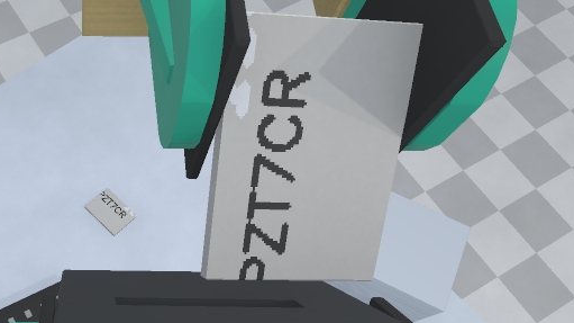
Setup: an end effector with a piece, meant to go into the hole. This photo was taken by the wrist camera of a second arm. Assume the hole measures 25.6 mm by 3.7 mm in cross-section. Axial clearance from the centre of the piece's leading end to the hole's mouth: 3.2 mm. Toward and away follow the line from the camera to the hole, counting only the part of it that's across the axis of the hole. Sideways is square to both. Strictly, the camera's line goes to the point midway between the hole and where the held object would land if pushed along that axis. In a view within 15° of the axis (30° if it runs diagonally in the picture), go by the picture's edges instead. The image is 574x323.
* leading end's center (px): [286, 279]
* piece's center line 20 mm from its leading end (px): [310, 125]
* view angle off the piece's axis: 79°
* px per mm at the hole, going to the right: 7.4
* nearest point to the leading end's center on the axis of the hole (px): [209, 279]
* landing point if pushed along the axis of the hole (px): [283, 301]
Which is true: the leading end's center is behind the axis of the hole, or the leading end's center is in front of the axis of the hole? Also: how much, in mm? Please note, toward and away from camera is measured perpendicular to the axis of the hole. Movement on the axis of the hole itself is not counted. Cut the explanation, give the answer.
5 mm behind
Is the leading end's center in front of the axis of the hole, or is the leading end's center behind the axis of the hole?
behind
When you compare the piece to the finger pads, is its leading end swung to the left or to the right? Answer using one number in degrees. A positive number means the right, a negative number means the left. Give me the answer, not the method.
-1
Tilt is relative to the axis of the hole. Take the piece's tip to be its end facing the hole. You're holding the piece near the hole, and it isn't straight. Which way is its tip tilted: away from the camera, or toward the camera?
toward
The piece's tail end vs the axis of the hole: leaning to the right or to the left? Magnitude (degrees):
0°
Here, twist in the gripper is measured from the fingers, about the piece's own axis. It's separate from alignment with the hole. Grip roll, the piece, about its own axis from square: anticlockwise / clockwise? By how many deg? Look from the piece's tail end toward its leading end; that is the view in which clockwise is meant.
7° anticlockwise
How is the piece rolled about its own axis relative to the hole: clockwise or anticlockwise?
anticlockwise
